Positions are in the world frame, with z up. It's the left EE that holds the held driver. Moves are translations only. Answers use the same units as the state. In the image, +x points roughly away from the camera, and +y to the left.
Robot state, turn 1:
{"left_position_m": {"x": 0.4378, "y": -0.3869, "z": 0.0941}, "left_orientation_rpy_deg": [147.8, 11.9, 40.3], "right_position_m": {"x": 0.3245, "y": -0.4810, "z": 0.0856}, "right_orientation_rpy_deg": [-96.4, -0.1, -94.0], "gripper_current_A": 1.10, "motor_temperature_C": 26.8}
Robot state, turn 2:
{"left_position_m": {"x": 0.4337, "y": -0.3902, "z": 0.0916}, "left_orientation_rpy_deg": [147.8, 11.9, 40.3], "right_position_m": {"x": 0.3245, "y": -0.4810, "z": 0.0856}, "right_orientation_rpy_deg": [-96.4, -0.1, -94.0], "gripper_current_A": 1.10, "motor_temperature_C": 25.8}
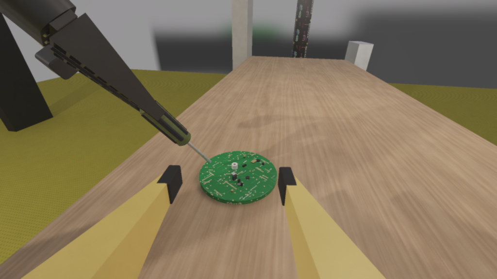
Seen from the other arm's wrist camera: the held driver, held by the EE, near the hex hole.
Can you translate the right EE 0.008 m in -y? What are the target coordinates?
{"x": 0.3245, "y": -0.4890, "z": 0.0856}
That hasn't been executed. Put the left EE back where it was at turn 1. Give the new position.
{"x": 0.4378, "y": -0.3869, "z": 0.0941}
